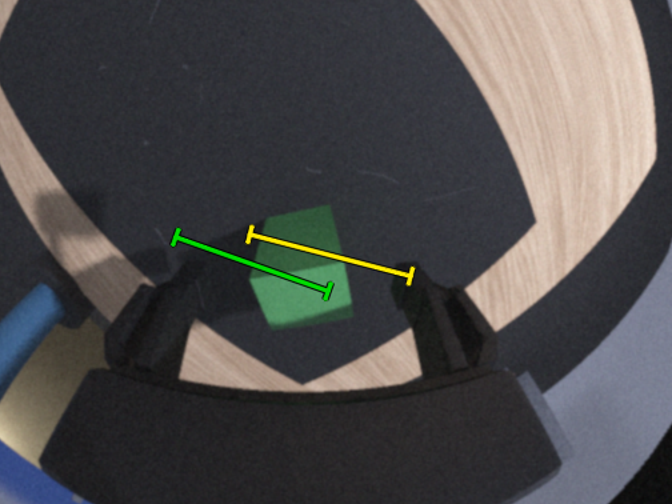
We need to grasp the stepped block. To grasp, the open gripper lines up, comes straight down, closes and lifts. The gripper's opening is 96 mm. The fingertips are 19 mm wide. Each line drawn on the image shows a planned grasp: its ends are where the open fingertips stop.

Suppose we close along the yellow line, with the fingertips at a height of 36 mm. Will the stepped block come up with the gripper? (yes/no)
yes
